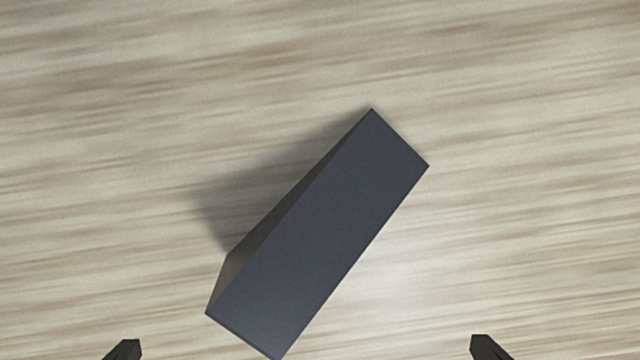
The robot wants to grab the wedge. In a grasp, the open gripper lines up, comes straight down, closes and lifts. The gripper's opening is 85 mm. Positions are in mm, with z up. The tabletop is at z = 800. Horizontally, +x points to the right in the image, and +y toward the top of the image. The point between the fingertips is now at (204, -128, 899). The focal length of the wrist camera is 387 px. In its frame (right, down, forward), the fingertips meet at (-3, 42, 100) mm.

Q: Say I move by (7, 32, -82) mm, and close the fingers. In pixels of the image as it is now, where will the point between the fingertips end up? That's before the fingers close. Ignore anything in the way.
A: (323, 144)

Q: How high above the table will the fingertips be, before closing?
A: 16 mm

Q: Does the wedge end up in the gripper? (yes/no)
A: no

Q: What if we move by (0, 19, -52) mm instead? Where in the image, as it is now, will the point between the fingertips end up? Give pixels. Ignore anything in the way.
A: (307, 200)
